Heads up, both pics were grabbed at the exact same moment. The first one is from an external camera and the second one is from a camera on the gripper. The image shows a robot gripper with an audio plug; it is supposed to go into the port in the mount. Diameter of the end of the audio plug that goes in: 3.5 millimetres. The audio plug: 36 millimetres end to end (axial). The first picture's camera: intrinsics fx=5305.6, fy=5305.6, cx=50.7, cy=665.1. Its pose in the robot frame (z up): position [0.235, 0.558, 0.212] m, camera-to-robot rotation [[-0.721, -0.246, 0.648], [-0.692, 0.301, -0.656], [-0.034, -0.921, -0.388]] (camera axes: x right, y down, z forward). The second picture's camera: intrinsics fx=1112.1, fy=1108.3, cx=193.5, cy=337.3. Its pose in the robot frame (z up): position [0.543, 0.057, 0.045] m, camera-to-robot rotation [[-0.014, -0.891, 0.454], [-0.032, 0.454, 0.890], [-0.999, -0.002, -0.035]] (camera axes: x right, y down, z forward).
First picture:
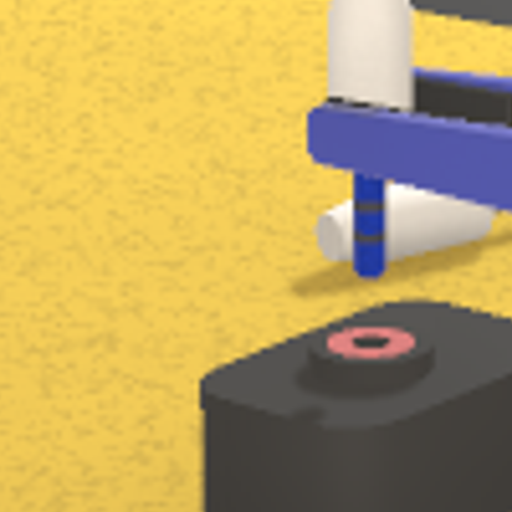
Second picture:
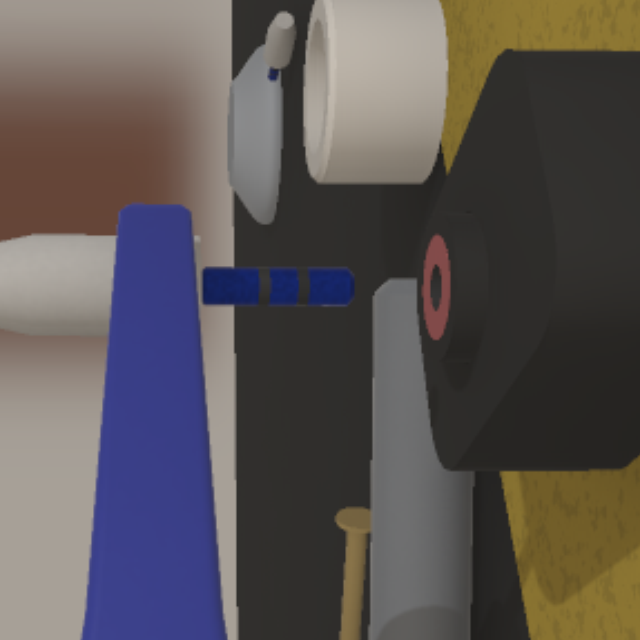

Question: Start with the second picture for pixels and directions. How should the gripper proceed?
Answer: It's lined up and straight, so slide it straight in.
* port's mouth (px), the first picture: (371, 342)
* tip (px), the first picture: (369, 275)
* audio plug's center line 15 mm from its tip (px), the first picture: (370, 142)
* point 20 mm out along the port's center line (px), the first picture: (369, 166)
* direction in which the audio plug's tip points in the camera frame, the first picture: [0.02, 0.92, 0.38]
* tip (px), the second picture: (352, 287)
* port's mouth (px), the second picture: (436, 287)
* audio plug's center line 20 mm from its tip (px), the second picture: (132, 285)
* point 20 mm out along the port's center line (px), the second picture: (217, 287)
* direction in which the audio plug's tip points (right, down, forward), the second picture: [1.00, 0.00, 0.05]
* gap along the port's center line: 8 mm
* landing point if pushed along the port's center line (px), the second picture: (436, 287)
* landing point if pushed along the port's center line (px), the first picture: (370, 342)
